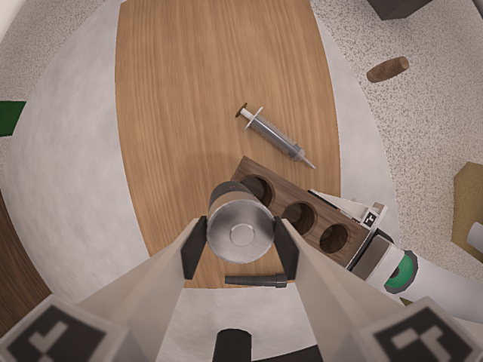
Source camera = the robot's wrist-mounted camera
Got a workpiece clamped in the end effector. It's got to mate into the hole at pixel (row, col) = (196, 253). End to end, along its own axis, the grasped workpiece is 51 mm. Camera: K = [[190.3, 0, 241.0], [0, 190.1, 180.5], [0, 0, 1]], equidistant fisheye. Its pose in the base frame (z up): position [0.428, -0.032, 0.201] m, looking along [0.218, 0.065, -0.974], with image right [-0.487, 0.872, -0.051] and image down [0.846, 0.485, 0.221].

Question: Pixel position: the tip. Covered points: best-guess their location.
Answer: (230, 201)

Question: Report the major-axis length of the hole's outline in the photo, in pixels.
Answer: 39

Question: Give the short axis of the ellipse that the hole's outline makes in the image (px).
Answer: 37

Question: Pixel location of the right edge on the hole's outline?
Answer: (272, 196)

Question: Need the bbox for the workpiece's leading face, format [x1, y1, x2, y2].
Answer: [209, 181, 251, 221]

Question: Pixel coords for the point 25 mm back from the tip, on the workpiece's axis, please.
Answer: (234, 214)

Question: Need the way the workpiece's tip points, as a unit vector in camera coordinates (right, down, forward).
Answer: [-0.14, -0.13, 0.98]

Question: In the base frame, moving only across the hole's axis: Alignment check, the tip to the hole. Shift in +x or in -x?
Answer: -x

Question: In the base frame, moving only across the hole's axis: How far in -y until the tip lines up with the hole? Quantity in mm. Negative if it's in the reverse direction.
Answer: -13.6

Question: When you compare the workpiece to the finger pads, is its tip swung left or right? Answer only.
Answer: left

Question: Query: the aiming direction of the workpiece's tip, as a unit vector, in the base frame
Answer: [0.17, -0.12, -0.98]

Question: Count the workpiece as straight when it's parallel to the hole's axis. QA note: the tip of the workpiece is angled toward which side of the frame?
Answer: Left

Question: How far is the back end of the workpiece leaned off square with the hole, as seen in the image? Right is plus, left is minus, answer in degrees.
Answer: 7°

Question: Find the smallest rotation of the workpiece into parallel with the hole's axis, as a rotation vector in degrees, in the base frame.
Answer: [6, 4, 1]
